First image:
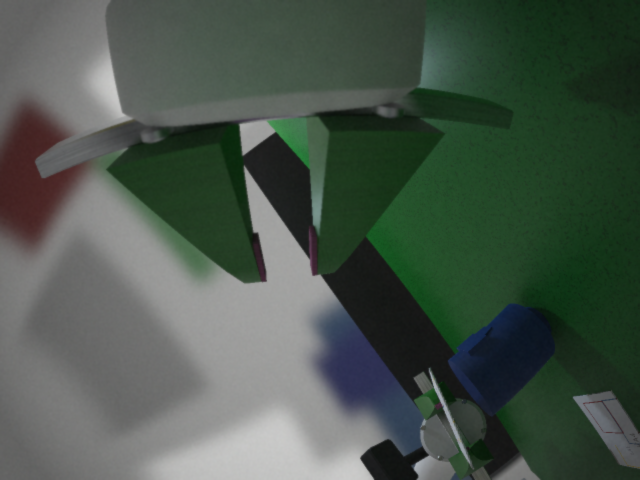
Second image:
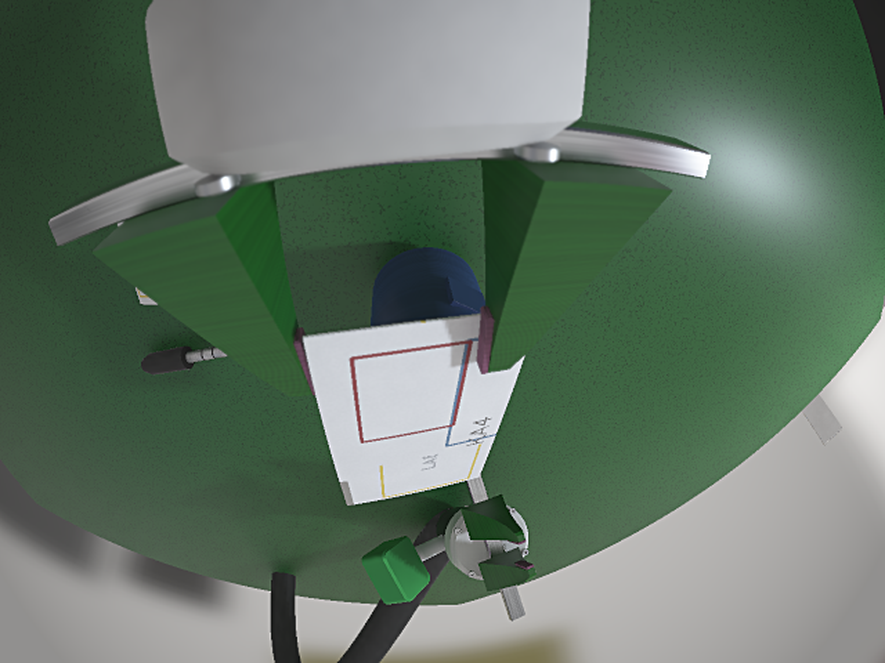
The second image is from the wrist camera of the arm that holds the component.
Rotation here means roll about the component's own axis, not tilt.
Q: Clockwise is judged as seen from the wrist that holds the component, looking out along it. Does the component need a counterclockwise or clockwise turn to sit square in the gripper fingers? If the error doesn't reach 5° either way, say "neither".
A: clockwise
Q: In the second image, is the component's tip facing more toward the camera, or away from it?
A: away
